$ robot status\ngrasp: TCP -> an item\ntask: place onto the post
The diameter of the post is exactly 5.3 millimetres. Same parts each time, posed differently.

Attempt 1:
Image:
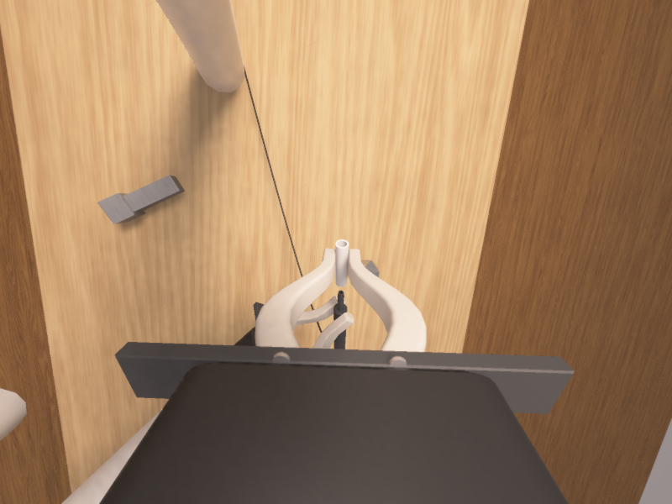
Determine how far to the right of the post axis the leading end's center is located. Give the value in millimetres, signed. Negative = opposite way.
0
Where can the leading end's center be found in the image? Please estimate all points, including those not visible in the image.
(341, 282)
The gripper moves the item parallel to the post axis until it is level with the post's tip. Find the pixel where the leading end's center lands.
(340, 292)

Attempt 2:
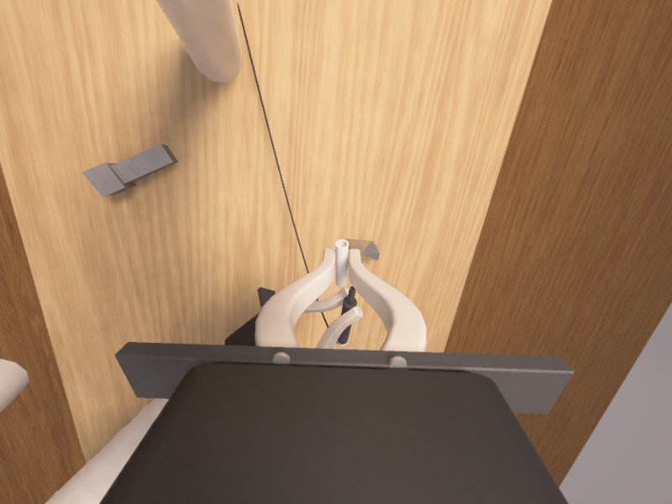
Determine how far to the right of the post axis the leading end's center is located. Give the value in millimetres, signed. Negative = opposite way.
-9
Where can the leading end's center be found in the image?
(341, 282)
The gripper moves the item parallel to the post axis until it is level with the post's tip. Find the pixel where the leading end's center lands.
(340, 287)

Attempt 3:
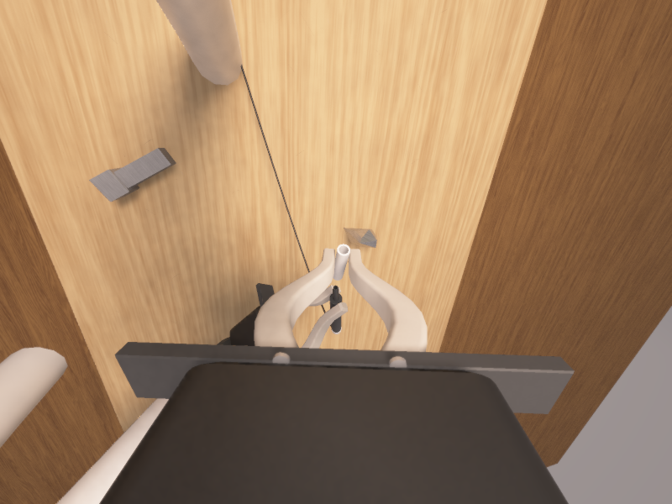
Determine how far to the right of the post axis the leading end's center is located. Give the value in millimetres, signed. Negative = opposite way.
+1
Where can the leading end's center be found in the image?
(337, 275)
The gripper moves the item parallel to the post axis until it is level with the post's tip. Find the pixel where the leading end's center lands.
(337, 287)

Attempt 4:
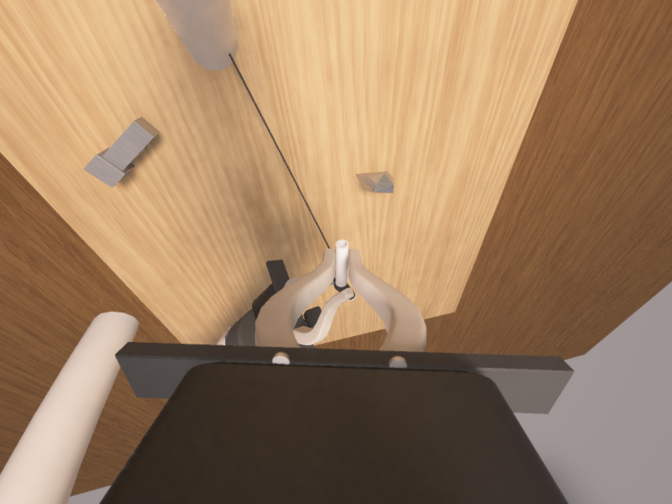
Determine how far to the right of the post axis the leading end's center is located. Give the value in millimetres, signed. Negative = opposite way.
+5
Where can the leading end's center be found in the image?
(341, 282)
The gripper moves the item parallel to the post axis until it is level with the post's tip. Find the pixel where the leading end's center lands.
(343, 285)

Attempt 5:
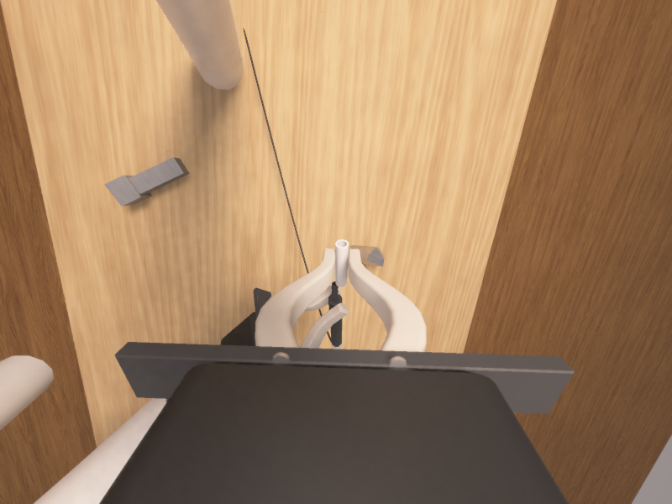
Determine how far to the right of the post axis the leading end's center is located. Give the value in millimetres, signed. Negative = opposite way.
+5
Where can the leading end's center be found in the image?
(341, 282)
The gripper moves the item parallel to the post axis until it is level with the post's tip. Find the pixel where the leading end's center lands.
(341, 286)

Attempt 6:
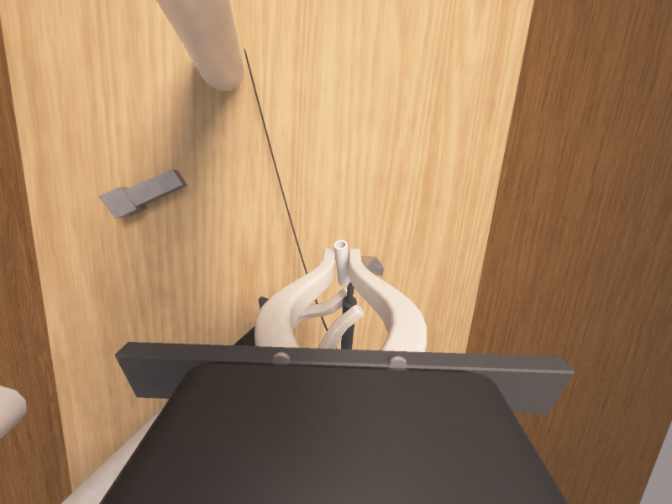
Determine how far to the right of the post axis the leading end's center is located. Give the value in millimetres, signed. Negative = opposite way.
-5
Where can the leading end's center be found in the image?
(343, 281)
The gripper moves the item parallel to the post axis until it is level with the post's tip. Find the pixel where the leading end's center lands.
(343, 284)

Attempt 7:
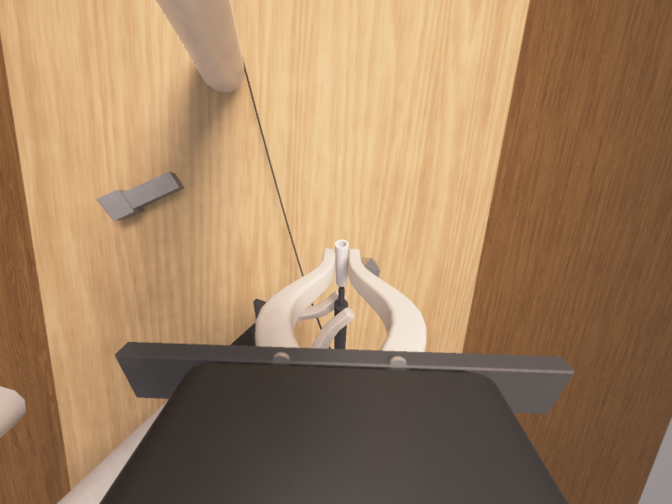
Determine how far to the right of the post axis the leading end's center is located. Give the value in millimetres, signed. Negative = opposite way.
0
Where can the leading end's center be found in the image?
(341, 282)
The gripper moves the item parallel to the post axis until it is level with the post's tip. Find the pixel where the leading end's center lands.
(341, 289)

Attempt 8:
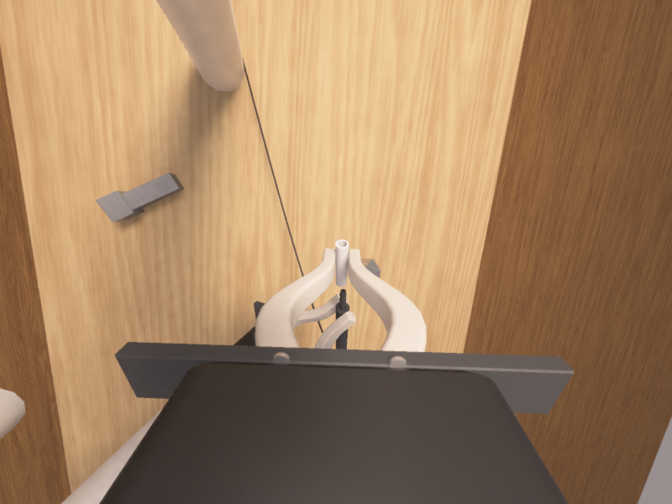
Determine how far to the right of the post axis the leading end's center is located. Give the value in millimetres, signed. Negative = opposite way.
-2
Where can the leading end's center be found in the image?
(341, 282)
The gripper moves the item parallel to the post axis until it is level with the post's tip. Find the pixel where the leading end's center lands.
(341, 289)
